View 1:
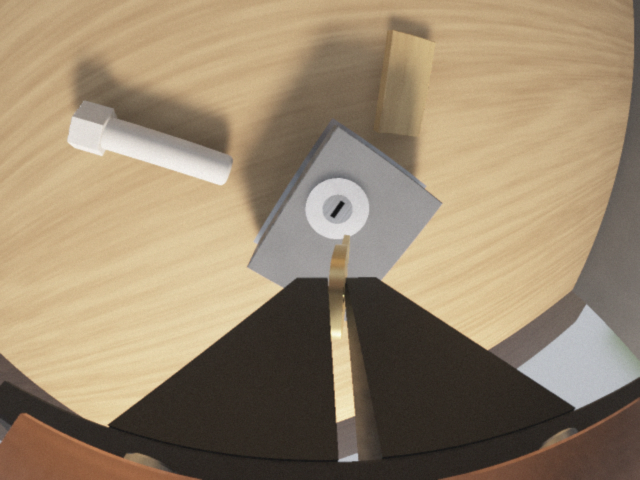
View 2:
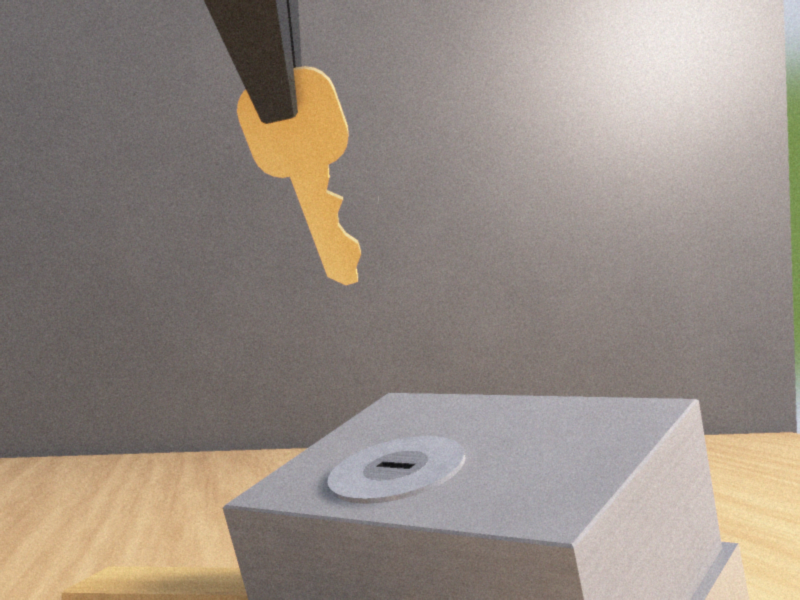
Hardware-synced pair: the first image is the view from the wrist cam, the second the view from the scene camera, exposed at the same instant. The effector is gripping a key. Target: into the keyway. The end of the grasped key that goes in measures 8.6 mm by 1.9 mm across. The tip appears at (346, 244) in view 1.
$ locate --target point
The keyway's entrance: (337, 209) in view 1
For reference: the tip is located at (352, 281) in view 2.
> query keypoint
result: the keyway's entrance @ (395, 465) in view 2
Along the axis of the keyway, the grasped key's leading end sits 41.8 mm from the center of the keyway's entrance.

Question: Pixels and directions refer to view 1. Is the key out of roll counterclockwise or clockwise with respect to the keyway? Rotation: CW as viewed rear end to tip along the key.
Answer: counterclockwise

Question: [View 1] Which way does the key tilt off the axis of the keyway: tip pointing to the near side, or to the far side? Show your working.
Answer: Tip at (346, 244)
30 mm back along its center line: (340, 280)
If it were straight, that would be at (356, 291)
The difference has a component of 12.3 px to the near side
At about 3.33 px/mm, that's 12.3 / 3.33 = 3.7 mm
Its rear end leans asin(3.7 / 30) = 7° that way, so its tip points to the far side
=> far side

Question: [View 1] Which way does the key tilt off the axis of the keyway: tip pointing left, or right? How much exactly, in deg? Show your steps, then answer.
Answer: Tip at (346, 244)
30 mm back along its center line: (340, 280)
If it were straight, that would be at (356, 291)
The difference has a component of 13.6 px left
At about 3.94 px/mm, that's 13.6 / 3.94 = 3.5 mm
Its rear end leans asin(3.5 / 30) = 7° that way, so its tip points right
=> 7° right

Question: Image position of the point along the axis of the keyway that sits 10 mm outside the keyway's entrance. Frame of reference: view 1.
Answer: (338, 216)

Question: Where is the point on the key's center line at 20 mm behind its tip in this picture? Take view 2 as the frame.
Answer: (319, 194)

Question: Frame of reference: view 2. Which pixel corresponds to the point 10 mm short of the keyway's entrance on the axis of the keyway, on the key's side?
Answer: (385, 423)

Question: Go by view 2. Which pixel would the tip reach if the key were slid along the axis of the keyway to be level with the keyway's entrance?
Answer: (395, 463)

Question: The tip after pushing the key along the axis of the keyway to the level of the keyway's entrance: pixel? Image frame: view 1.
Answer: (339, 209)

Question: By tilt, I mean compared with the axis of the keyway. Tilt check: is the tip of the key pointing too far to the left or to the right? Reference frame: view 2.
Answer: right

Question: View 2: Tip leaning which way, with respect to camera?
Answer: Away from the camera.
